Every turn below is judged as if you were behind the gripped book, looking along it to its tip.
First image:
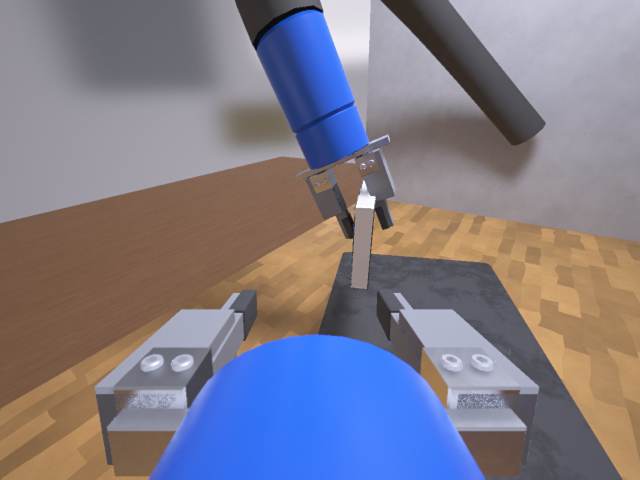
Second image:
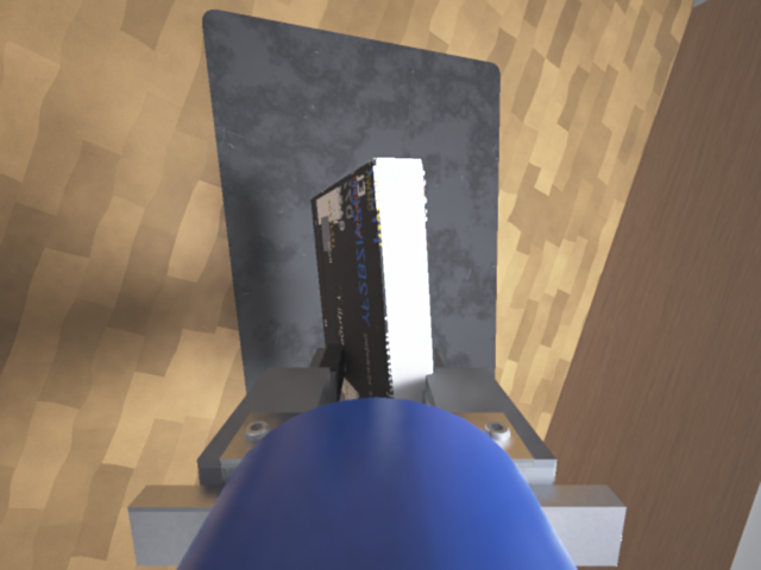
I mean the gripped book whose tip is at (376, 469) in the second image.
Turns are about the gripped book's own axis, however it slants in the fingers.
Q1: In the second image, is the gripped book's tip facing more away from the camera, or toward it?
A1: away

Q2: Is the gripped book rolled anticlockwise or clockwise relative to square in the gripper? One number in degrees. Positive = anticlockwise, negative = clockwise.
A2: 24

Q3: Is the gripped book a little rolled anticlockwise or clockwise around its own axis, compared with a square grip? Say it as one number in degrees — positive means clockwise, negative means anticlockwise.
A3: -24
